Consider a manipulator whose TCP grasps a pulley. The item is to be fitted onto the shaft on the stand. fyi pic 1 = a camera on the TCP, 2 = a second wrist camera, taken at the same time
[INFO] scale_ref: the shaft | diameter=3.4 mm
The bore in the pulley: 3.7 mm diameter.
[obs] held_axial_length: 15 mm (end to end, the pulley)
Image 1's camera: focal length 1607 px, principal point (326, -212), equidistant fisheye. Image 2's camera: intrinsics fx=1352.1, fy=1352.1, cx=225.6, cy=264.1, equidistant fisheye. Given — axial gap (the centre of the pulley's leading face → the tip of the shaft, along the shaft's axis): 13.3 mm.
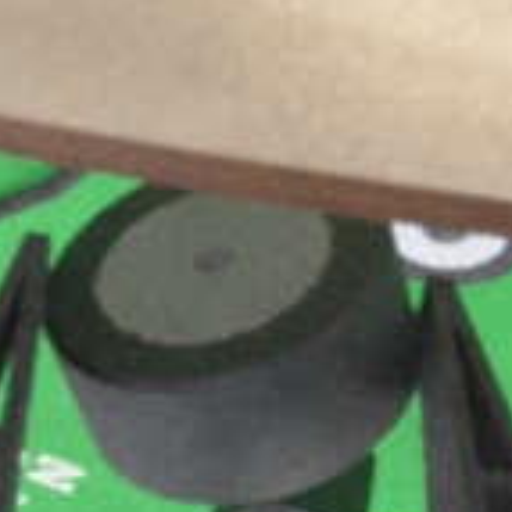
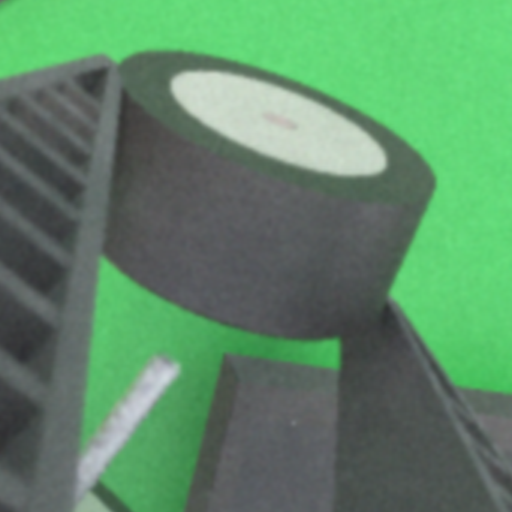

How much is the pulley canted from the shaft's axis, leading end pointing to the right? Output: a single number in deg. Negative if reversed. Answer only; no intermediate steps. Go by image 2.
+14.4
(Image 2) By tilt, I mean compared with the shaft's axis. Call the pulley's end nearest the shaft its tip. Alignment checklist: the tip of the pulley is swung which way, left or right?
right
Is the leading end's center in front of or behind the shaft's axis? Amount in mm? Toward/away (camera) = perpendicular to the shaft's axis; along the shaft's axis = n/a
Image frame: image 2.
6.9 mm in front
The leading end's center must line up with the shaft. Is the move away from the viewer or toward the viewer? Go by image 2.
Away
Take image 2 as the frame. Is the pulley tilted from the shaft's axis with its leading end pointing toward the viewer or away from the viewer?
Away
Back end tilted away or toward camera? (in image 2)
toward
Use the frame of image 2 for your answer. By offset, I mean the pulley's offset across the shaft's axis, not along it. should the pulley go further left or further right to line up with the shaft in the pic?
further right
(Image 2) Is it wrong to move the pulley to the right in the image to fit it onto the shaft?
No
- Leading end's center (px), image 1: (212, 259)
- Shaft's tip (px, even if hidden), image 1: (183, 102)
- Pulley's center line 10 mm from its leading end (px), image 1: (240, 340)
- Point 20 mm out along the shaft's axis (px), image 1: (177, 248)
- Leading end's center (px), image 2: (227, 255)
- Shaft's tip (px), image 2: (170, 357)
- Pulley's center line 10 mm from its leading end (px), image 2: (262, 165)
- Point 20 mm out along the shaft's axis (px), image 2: (285, 207)
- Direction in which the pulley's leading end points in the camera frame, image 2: [-0.34, 0.86, 0.40]
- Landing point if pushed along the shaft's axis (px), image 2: (147, 359)
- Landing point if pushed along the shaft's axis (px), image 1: (218, 159)
